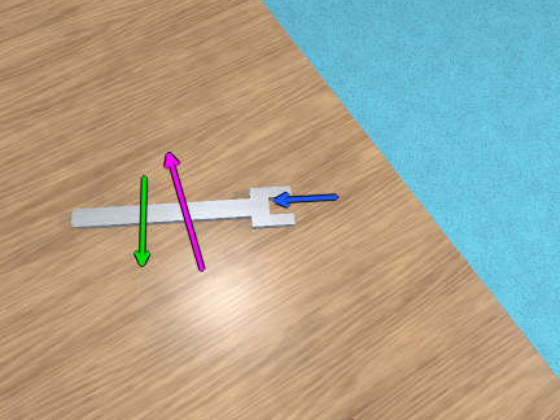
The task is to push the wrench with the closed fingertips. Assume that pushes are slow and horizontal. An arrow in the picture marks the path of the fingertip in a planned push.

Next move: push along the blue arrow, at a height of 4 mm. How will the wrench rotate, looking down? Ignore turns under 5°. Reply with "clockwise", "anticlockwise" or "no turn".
no turn
